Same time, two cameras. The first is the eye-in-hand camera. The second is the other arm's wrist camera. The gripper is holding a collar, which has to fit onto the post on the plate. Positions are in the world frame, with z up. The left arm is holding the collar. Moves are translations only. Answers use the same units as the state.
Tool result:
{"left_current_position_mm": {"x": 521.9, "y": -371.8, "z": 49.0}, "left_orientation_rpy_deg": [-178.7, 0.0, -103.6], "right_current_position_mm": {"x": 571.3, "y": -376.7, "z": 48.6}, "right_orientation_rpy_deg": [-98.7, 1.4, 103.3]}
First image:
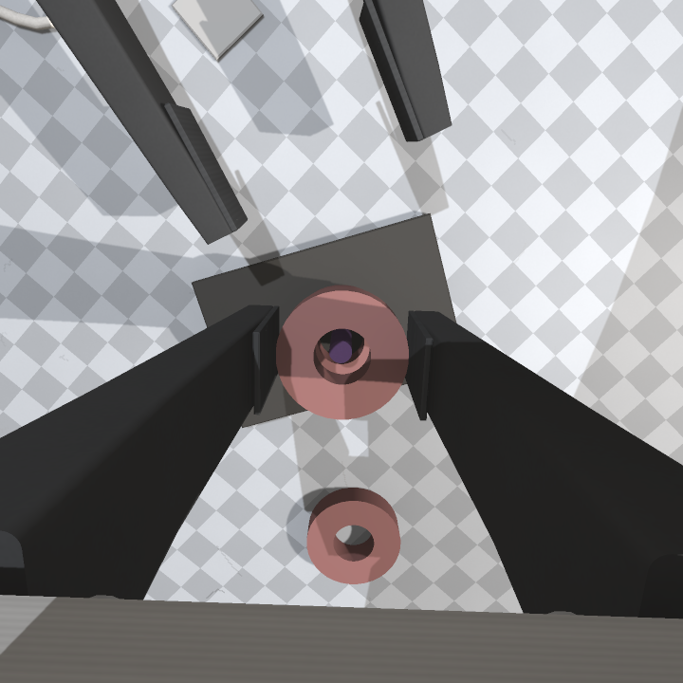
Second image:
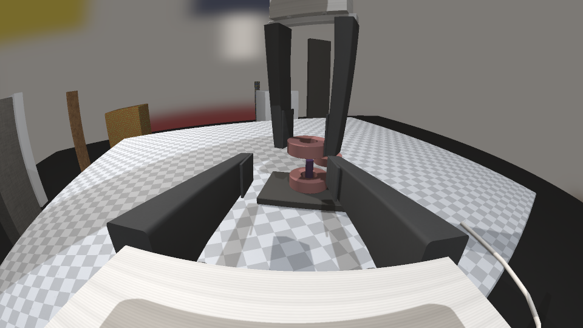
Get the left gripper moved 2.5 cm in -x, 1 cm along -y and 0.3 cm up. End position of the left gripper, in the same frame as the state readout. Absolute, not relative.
{"x": 496.9, "y": -381.8, "z": 52.0}
